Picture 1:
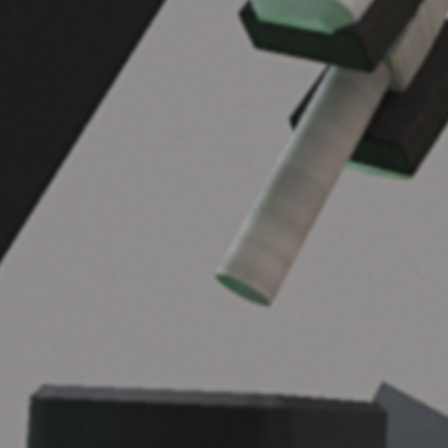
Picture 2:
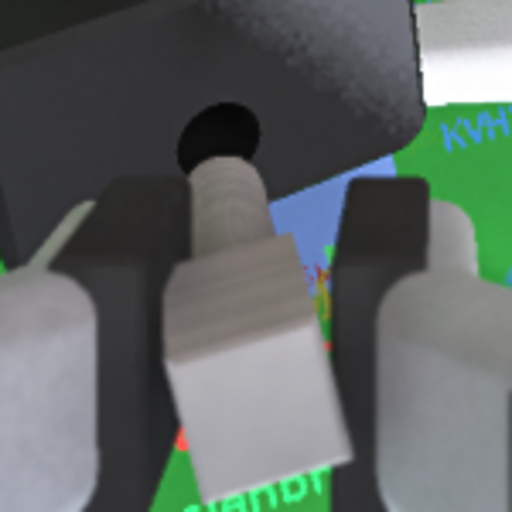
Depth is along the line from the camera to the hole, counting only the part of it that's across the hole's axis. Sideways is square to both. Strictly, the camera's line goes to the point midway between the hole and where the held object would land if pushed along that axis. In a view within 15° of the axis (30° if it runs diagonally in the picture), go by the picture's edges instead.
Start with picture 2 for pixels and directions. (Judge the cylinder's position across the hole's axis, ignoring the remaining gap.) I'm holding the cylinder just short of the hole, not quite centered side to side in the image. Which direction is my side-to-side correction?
Rightward.

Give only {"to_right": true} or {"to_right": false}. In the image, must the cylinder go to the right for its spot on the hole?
{"to_right": true}

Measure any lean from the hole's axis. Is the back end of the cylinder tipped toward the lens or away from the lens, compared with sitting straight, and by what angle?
Toward the lens, 25.4°

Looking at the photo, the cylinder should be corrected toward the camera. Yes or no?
No

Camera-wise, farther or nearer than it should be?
Nearer

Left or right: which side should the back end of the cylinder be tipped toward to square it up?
Right

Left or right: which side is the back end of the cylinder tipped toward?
Left
